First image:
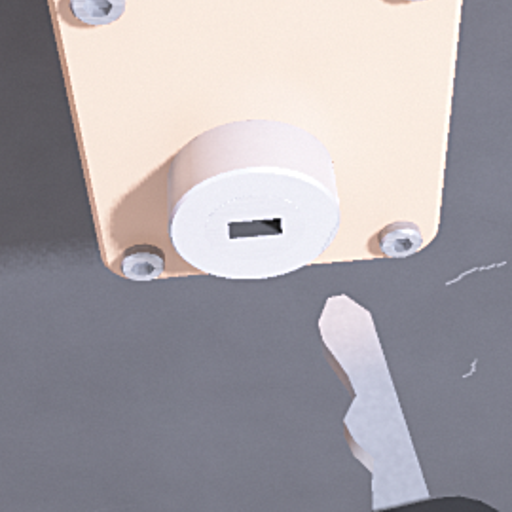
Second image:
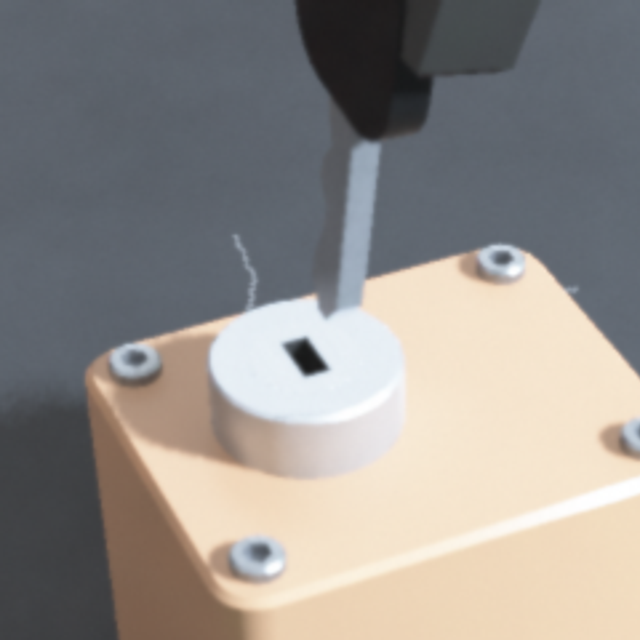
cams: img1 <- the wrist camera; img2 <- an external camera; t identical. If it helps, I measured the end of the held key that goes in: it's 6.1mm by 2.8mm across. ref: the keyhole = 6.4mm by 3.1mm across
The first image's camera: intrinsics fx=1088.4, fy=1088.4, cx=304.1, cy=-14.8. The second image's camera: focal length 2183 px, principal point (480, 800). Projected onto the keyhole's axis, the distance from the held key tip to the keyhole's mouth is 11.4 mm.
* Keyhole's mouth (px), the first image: (255, 228)
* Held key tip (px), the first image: (336, 304)
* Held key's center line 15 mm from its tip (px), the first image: (371, 423)
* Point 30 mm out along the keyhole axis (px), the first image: (275, 471)
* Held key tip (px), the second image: (334, 312)
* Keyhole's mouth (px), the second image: (305, 357)
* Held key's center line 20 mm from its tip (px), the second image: (350, 145)
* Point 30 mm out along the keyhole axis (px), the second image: (296, 101)
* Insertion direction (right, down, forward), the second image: [-0.03, 0.66, 0.75]
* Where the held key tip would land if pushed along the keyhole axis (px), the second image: (336, 403)
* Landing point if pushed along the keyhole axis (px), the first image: (324, 223)

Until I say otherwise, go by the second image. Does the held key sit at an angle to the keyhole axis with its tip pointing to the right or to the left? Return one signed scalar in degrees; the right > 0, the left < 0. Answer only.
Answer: -5.2

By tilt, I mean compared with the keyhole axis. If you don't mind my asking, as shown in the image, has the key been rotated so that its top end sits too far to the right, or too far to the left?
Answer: Its top end sits 5.2° too far to the right.

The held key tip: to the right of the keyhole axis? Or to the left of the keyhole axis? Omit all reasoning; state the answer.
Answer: Right

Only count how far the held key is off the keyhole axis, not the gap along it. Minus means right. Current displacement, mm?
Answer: -3.1 mm

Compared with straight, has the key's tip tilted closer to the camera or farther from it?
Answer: Farther from the camera.

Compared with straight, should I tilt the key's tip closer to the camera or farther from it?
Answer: Closer to the camera.

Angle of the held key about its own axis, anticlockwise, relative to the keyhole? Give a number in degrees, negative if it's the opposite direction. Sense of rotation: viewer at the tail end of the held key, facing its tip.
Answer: 0.3

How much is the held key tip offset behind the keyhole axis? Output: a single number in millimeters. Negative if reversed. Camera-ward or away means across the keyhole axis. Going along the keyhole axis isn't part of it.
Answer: -7.8

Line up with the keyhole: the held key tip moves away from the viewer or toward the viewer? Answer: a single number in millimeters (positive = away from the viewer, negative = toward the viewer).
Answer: 7.8

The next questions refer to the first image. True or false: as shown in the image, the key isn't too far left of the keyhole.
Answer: True

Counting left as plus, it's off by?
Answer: -8.3 mm
